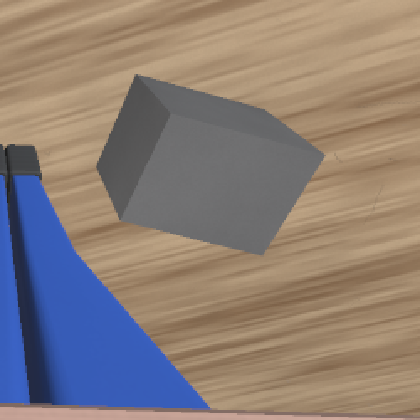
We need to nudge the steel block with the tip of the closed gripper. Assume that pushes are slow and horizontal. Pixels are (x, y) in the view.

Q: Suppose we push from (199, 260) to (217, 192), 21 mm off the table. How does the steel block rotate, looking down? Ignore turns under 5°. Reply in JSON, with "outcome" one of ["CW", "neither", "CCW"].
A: {"outcome": "CCW"}
